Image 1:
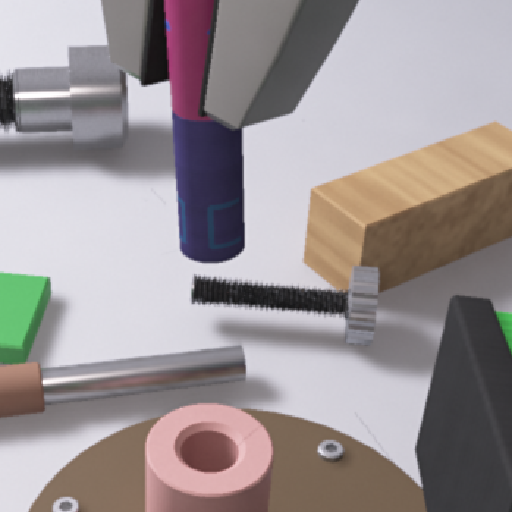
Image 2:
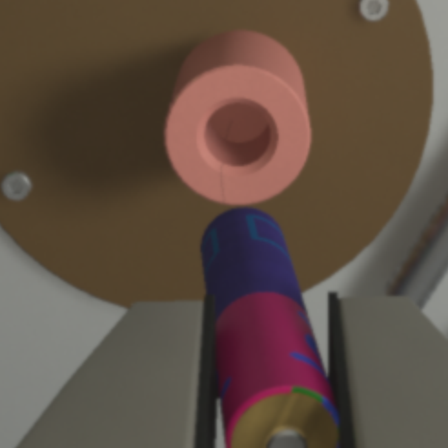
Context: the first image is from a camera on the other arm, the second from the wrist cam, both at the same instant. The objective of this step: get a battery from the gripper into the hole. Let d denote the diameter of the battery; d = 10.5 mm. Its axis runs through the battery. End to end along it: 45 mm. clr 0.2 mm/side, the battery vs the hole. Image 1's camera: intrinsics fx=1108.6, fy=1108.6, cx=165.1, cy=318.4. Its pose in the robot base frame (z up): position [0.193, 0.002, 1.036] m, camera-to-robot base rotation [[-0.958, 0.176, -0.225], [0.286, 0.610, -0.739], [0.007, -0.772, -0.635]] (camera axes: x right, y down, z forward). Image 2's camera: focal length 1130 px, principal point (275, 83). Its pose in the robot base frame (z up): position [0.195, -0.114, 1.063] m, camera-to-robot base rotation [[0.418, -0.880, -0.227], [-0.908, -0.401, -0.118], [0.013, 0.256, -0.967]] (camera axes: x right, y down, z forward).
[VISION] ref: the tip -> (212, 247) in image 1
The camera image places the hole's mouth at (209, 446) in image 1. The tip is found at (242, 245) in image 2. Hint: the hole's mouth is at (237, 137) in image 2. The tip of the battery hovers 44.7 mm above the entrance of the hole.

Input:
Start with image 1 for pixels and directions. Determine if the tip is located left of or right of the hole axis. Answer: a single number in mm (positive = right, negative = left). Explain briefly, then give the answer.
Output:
Tip at (212, 247), hole at (209, 446)
Gap along the axis ≈ 44.7 mm
Pushed straight in, it lands at (204, 442)
Its miss has a component of 5.8 px left
Scale that way ≈ 5.37 px/mm
Offset = 5.8 / 5.37 = 1.1 mm
So: -1.1
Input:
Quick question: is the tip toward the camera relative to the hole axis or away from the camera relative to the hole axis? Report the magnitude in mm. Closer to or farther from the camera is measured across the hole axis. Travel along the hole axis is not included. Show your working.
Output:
Image 1: tip at (212, 247), hole at (209, 446)
Image 2: tip at (242, 245), hole at (237, 137)
Let g be the gap along the axis, d the offset away from image 1's camera, and s the offset to the right in image 1
s ≈ -1.1 mm
In image 1 it looks 31.9 mm out along the axis: 0.7 g + 0.72 d = 31.9
In image 2 it looks 1.5 mm across the axis (right is positive): 0.76 d - 0.65 s = 1.5
Solving: g = 44.5 mm, d = 1.0 mm
So: away, 1.0 mm
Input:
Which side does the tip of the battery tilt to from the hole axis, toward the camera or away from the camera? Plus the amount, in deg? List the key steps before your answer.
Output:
If it were straight, the battery would be seen about 54° from end-on
It's seen about 58° from end-on
Its rear end leans 58 - 54 = 4° away from the camera, so its tip points toward the camera
So: toward, 4°
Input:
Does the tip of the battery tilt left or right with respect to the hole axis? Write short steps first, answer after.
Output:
Tip at (212, 247)
30 mm back along its center line: (205, 71)
If it were straight, that would be at (219, 78)
The difference has a component of 14.9 px left
At about 6.92 px/mm, that's 14.9 / 6.92 = 2.2 mm
Its rear end leans asin(2.2 / 30) = 4° that way, so its tip points right
So: right
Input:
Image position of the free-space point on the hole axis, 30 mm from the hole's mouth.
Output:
(215, 322)
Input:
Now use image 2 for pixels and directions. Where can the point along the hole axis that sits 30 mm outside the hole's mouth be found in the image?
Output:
(233, 203)
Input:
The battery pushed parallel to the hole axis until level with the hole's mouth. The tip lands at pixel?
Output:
(246, 136)
